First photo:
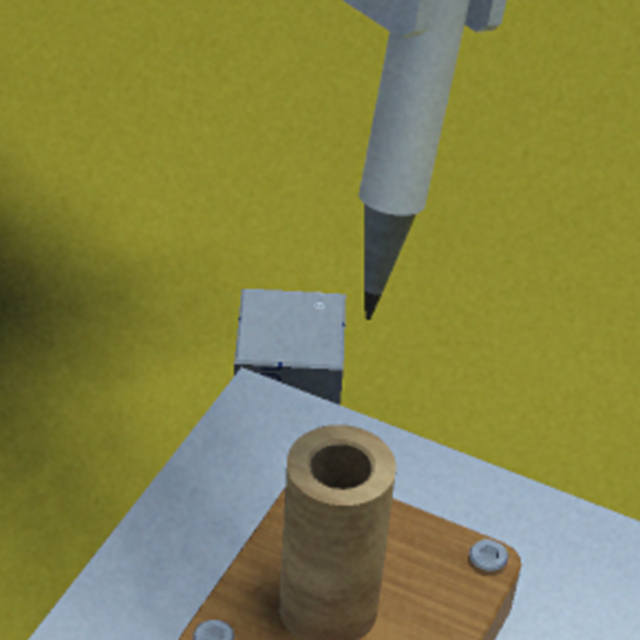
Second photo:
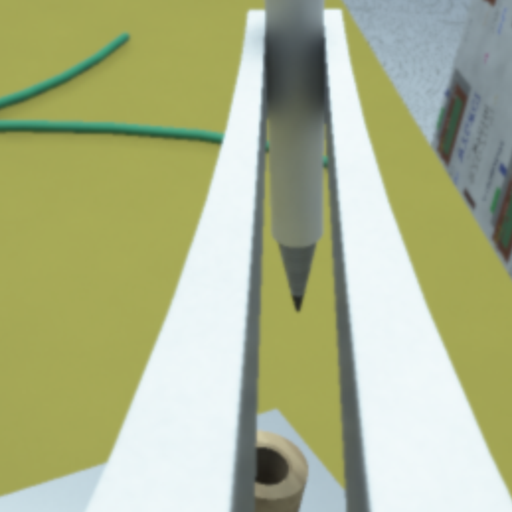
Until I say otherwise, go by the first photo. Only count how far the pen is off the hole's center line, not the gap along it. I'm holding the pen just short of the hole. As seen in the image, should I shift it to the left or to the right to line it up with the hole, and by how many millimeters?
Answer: To the left, 1.7 mm

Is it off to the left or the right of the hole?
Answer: right

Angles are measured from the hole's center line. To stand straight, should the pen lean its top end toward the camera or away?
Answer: toward

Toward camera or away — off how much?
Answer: 2.7 mm toward the camera.

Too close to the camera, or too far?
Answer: Too close.

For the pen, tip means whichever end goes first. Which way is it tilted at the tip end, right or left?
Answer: left
